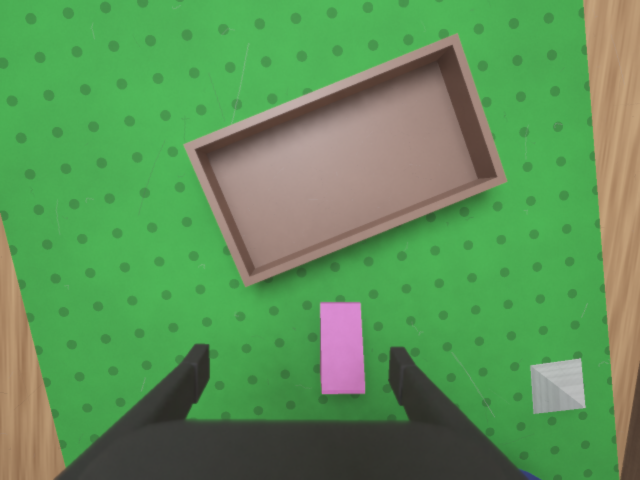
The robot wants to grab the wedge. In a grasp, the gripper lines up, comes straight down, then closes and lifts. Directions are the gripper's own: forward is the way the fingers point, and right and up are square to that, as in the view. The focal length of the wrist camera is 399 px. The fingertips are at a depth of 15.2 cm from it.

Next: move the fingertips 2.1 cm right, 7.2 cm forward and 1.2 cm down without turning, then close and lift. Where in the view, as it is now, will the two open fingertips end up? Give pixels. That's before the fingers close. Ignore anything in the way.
(278, 329) and (397, 331)

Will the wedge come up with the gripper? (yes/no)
yes

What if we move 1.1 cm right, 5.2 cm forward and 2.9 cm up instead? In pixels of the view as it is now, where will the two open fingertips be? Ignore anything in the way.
(256, 263) and (391, 267)

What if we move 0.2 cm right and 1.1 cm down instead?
(216, 388) and (393, 390)

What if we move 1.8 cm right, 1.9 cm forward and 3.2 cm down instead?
(263, 414) and (417, 416)

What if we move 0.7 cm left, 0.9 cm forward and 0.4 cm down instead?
(196, 361) and (366, 363)

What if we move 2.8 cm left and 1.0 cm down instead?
(135, 384) and (315, 386)

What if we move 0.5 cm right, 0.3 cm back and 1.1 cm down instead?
(222, 392) and (402, 394)

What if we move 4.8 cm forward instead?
(232, 321) and (368, 324)

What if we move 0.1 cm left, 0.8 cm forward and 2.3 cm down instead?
(213, 408) and (379, 409)
